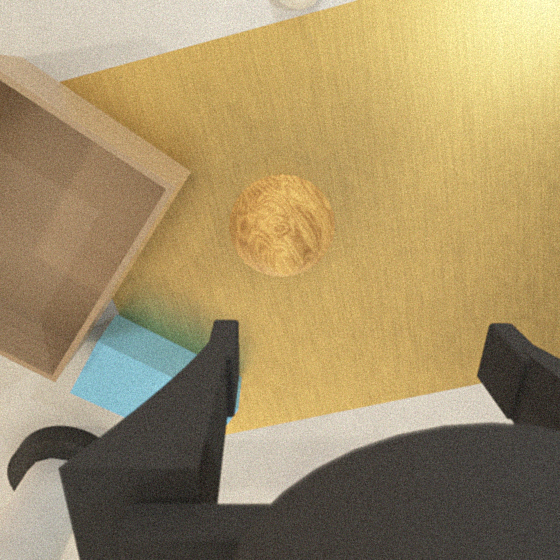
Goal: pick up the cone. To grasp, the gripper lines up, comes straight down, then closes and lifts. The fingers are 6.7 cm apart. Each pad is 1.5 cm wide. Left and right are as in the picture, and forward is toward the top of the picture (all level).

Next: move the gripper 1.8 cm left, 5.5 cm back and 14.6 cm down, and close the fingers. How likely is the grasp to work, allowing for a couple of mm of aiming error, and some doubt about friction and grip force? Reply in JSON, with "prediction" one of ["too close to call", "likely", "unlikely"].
{"prediction": "unlikely"}

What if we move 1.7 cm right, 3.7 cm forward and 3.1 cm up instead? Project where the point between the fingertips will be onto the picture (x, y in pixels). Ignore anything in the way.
(505, 263)

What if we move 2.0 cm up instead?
(377, 396)

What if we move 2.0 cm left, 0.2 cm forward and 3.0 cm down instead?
(286, 297)

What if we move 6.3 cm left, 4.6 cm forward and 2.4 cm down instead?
(135, 164)

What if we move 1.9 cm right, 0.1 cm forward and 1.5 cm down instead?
(414, 320)

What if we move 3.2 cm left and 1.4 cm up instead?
(240, 380)

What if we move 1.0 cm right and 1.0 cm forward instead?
(400, 315)
